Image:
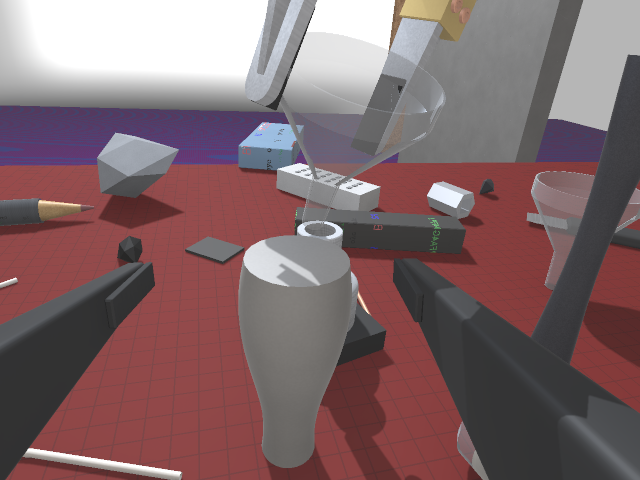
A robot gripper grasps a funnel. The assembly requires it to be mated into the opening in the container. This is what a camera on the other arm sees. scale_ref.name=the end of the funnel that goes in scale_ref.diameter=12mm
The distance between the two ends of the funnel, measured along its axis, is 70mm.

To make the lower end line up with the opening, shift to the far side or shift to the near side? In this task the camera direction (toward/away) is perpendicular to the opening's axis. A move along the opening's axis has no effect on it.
Far side
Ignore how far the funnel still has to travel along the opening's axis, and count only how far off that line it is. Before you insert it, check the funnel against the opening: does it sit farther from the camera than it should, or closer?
Closer
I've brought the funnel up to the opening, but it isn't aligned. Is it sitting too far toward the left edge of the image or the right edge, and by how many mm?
The left edge, 4 mm
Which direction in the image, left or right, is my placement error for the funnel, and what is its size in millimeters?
Left, 4 mm
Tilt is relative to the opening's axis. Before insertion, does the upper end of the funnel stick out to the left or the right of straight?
right
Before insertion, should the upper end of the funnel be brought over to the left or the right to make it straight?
left
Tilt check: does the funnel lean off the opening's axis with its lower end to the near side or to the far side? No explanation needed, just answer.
Far side
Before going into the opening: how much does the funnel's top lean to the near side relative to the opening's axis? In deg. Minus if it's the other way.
17
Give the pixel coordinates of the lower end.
[312, 222]
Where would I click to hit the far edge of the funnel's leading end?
[313, 215]
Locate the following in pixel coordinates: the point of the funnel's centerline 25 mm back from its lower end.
[327, 177]
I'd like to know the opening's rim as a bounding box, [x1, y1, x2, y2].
[304, 223, 335, 236]
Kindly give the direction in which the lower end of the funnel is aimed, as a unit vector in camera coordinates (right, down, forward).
[-0.25, 0.70, 0.67]
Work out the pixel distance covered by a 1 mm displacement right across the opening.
2.2
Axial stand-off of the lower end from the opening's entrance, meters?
0.005 m
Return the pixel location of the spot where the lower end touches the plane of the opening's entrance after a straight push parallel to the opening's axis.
[311, 233]
